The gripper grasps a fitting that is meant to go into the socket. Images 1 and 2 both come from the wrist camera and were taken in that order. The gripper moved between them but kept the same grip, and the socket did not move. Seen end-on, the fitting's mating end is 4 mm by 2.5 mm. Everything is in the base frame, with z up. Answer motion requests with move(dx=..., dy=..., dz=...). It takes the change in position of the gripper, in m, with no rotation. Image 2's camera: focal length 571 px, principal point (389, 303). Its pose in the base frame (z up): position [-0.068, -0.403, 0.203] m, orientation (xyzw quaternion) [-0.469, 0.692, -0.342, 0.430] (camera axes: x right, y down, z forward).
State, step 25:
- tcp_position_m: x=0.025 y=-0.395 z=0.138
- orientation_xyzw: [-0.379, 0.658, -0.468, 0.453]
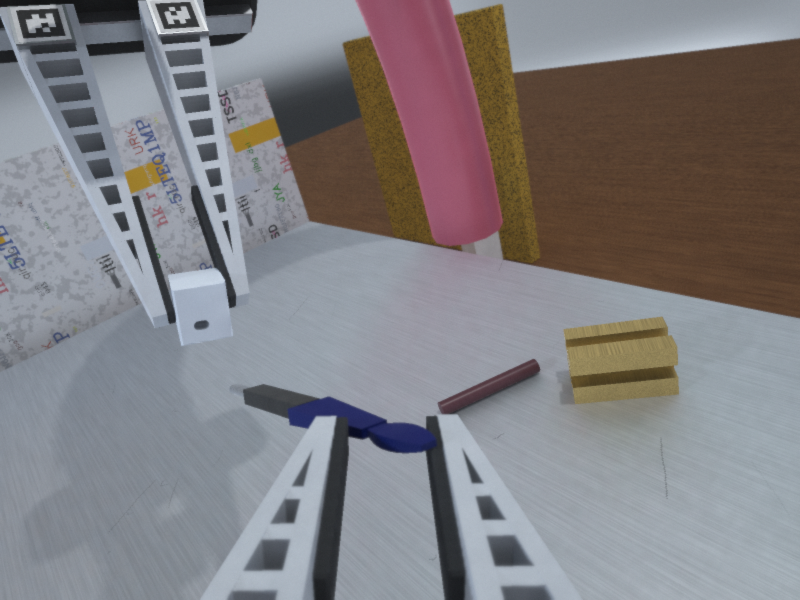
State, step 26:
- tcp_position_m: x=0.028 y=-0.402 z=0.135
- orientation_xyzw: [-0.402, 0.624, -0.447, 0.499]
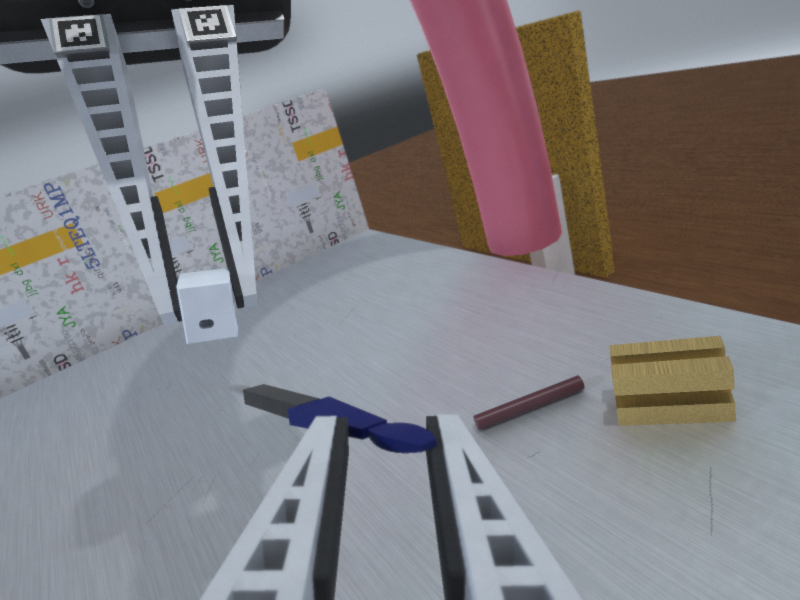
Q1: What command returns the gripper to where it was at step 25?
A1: move(dx=-0.003, dy=0.007, dz=0.003)

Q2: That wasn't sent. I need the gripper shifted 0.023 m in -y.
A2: move(dx=0.000, dy=-0.023, dz=0.000)
